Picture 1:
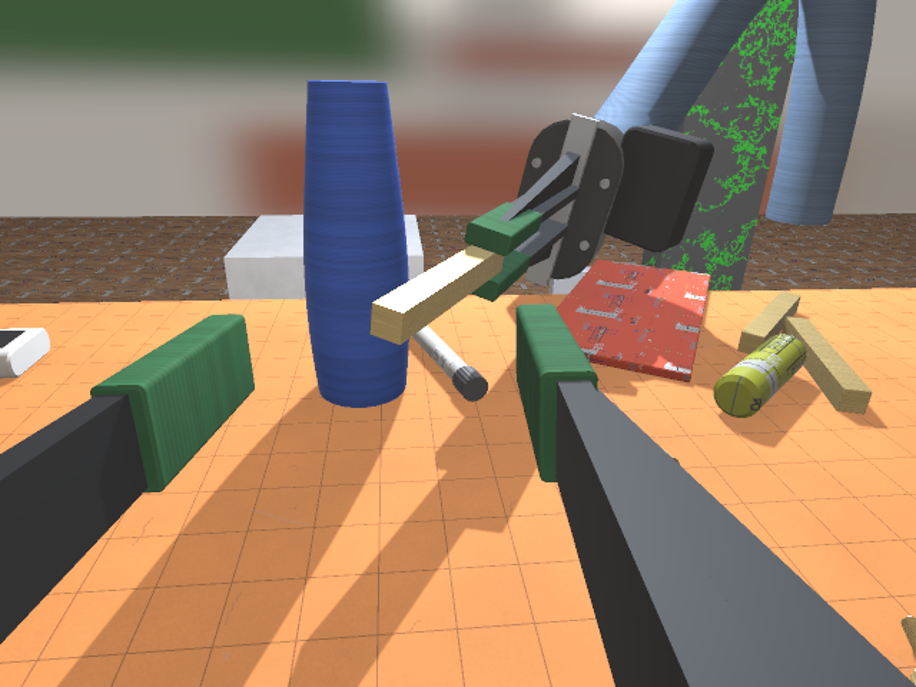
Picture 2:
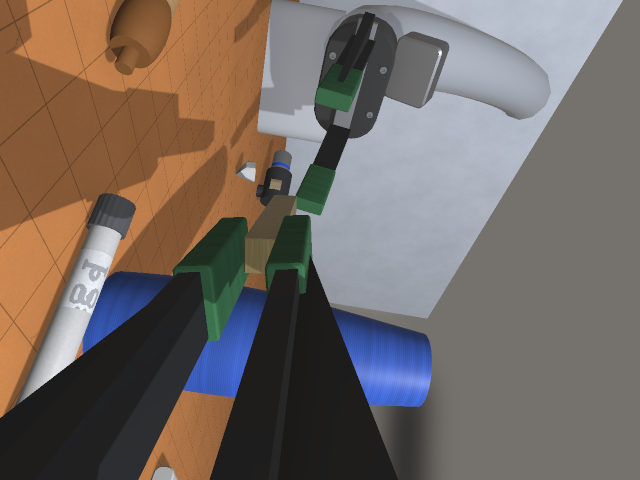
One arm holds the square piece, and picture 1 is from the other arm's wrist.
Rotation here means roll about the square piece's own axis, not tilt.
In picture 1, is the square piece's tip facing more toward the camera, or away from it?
toward
